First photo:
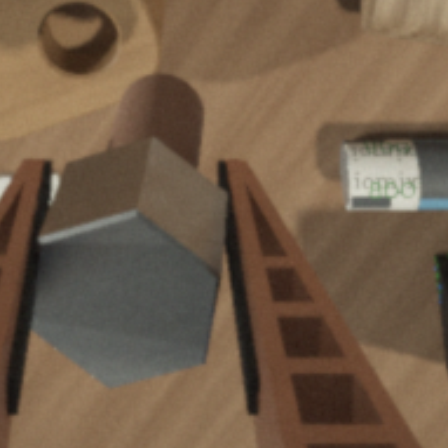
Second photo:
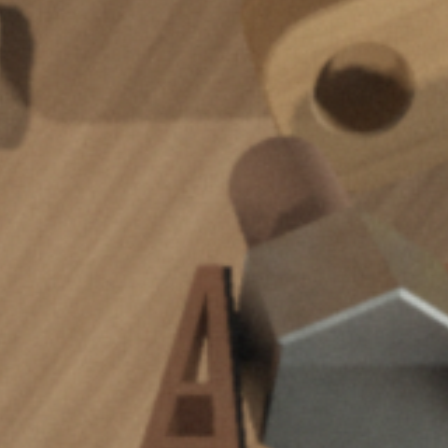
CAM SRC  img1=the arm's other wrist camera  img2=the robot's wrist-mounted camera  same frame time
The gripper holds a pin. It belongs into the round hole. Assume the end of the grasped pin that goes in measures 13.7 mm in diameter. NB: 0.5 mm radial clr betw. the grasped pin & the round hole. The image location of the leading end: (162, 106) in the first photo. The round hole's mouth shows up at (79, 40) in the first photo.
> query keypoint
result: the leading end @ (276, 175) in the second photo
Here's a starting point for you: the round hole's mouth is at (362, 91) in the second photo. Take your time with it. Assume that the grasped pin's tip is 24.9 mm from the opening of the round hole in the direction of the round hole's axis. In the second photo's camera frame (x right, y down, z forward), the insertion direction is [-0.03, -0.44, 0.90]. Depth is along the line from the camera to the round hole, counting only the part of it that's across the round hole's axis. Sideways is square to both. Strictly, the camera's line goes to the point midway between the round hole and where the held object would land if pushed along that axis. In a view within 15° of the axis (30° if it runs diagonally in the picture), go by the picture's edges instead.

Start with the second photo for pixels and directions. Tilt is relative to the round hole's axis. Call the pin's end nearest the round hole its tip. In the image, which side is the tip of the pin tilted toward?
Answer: Left
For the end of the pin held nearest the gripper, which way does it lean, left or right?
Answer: right
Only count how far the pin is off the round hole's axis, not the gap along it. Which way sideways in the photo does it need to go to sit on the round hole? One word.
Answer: right
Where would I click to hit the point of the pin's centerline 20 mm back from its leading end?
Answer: (312, 255)
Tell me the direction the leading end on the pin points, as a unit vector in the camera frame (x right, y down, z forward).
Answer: [-0.10, -0.44, 0.89]
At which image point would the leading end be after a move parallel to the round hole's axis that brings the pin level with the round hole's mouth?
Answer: (253, 98)
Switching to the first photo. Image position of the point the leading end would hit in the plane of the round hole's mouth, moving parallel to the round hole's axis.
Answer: (167, 40)
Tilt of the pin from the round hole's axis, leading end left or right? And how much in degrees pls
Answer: 4° right
